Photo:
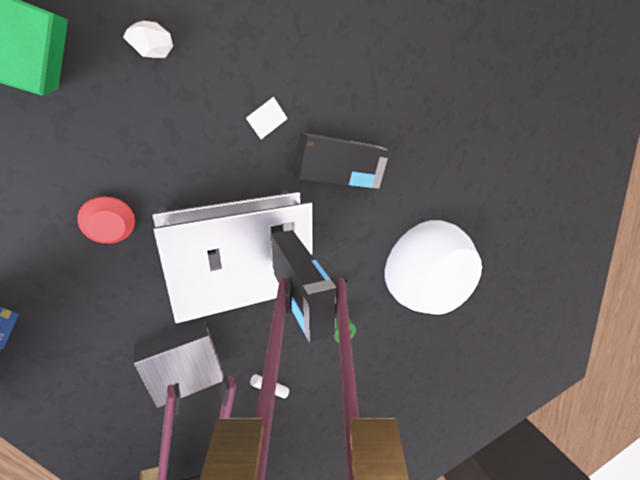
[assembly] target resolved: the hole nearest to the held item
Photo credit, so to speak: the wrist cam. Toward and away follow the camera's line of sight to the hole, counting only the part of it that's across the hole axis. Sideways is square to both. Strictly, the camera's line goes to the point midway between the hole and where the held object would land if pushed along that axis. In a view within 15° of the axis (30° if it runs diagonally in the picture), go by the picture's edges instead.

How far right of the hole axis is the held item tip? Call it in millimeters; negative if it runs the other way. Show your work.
Tip at (283, 252), hole at (283, 246)
Gap along the axis ≈ 8.1 mm
Pushed straight in, it lands at (279, 246)
Its miss has a component of 4.2 px left
Scale that way ≈ 1.57 px/mm
Offset = 4.2 / 1.57 = 2.7 mm
=> -2.7
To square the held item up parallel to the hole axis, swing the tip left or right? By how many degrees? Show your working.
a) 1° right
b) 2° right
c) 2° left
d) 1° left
Tip at (283, 252)
50 mm back along its center line: (310, 297)
If it were straight, that would be at (314, 296)
The difference has a component of 3.0 px left
At about 1.97 px/mm, that's 3.0 / 1.97 = 1.5 mm
Its tail end leans asin(1.5 / 50) = 2° that way, so its tip points right
=> c
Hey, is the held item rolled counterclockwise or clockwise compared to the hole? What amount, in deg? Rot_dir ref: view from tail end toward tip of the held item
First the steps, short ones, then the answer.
Across its tip, its midline runs from (272, 254) to (293, 250)
Matched to the hole, that would run from (272, 254) to (293, 250)
So it's rolled about 0°
=> 0°
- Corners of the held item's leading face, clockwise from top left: (270, 233), (292, 229), (294, 269), (273, 274)
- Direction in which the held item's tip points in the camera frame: [-0.37, -0.43, 0.83]
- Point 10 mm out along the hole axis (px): (288, 253)
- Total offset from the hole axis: 3.1 mm
